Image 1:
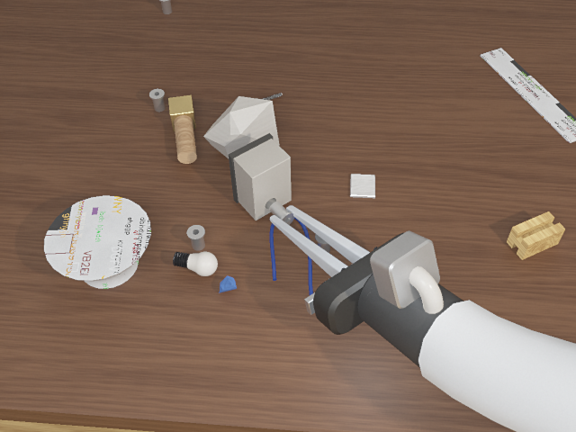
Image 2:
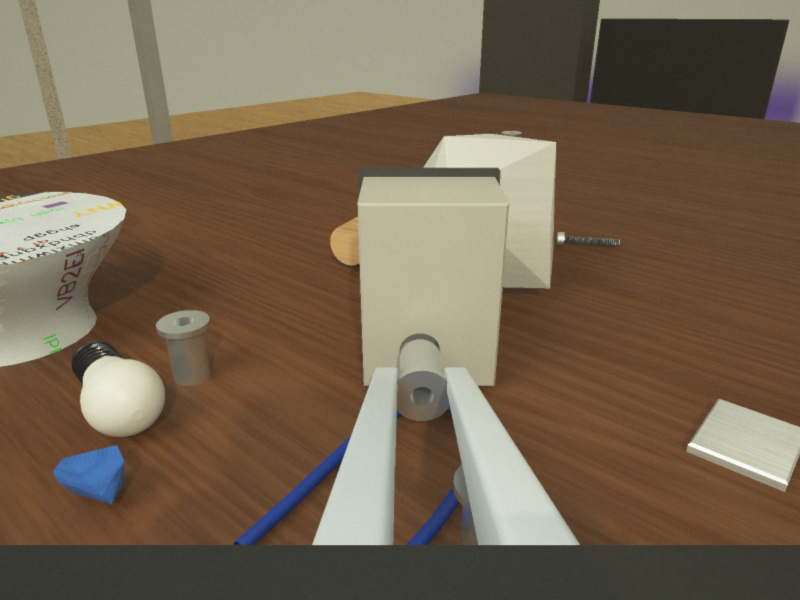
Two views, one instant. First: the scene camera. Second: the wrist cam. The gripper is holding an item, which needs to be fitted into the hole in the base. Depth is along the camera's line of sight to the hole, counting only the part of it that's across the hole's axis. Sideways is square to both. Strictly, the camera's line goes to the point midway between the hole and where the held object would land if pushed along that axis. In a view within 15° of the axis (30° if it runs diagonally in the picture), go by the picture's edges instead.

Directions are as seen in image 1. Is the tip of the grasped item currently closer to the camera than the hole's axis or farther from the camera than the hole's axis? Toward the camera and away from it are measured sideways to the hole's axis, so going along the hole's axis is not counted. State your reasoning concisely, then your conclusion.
Image 1: tip at (274, 206), hole at (270, 203)
Image 2: tip at (420, 357), hole at (419, 351)
Let g be the gap along the axis, d the offset away from image 1's camera, and s the offset to the right in image 1
s ≈ 0.6 mm
In image 1 it looks 4.5 mm out along the axis: 0.84 g + 0.54 d = 4.5
In image 2 it looks 1.7 mm out along the axis: 0.51 g + 0.81 d - 0.31 s = 1.7
Solving: g = 6.5 mm, d = -1.8 mm
Final answer: closer

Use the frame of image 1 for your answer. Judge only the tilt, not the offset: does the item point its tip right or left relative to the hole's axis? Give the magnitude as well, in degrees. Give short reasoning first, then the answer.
Tip at (274, 206)
20 mm back along its center line: (286, 219)
If it were straight, that would be at (286, 219)
The difference has a component of 0.0 px right
At about 1.06 px/mm, that's 0.0 / 1.06 = 0.0 mm
Its back end leans asin(0.0 / 20) = 0° that way
Final answer: 0°
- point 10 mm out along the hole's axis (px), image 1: (276, 209)
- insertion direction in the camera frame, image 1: [-0.59, -0.62, 0.51]
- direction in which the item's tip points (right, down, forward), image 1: [-0.59, -0.62, 0.51]
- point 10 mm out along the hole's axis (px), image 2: (420, 368)
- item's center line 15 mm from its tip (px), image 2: (421, 384)
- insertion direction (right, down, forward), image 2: [0.00, -0.44, 0.90]
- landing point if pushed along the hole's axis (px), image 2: (419, 346)
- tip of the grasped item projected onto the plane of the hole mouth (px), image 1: (270, 202)

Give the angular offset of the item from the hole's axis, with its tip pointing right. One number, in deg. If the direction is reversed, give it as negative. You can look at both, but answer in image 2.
0
